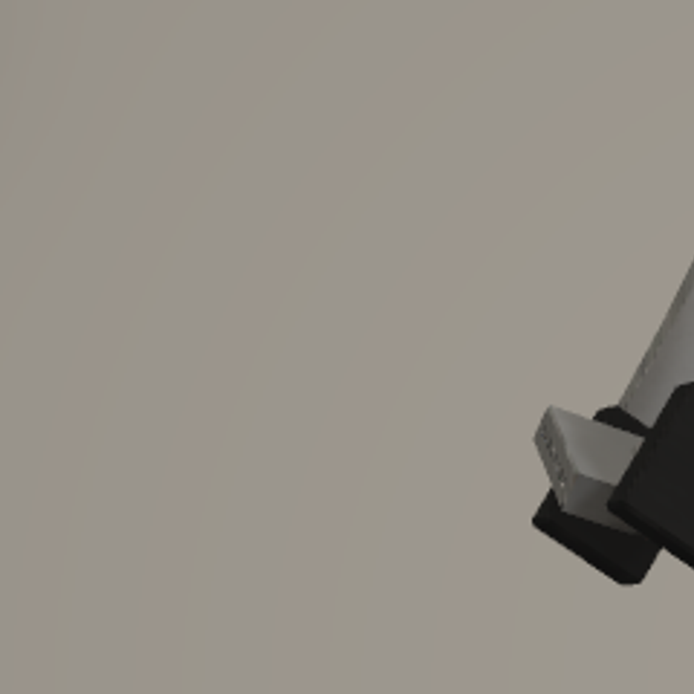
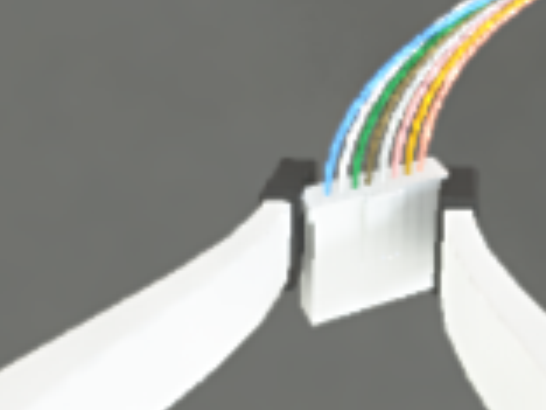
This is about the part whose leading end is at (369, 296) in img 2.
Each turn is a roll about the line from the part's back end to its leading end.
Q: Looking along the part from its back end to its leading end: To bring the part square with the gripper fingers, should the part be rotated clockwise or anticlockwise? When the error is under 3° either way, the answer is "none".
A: clockwise
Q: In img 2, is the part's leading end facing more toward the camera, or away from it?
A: away
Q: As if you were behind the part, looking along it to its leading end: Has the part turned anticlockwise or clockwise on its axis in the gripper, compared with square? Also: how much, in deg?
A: anticlockwise, 29°
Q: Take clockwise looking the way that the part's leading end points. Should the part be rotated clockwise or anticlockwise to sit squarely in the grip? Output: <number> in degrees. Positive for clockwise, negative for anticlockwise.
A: 29
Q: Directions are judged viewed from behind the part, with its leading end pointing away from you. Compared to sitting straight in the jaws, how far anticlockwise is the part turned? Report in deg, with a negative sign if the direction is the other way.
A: 29
